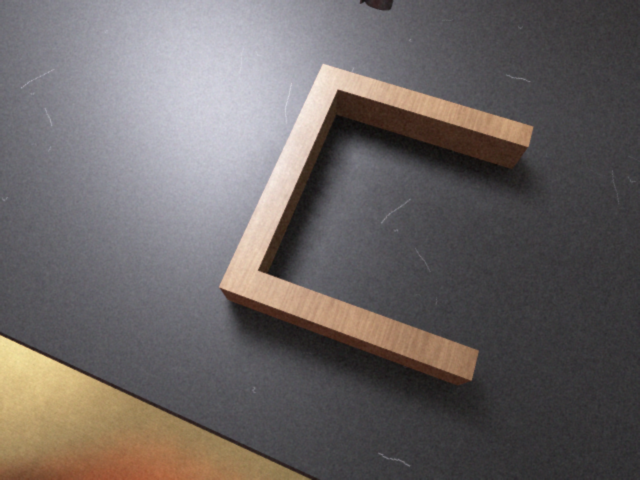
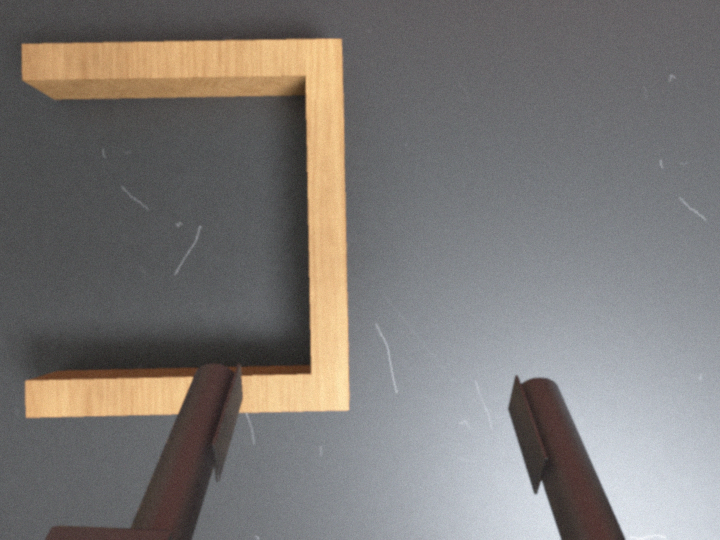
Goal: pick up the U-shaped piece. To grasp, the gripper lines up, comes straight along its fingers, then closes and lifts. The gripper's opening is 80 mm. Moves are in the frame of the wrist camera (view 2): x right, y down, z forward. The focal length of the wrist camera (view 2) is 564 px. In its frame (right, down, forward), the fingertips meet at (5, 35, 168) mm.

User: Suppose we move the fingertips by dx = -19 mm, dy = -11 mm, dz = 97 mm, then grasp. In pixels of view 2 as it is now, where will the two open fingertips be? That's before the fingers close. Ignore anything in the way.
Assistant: (244, 316) and (414, 323)

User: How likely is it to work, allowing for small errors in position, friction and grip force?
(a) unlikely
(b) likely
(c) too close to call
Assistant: b

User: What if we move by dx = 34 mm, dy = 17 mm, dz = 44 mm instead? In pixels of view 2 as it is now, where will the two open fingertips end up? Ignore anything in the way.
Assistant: (357, 403) and (569, 411)

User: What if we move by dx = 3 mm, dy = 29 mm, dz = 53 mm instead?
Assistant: (276, 428) and (481, 436)
